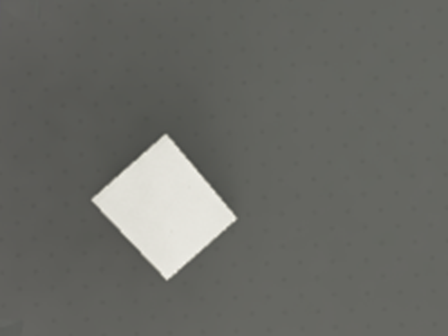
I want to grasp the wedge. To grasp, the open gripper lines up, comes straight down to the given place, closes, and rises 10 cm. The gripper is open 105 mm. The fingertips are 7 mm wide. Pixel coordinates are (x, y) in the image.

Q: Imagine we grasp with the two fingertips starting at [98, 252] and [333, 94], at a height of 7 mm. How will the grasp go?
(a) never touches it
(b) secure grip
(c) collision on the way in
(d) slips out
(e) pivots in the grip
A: b
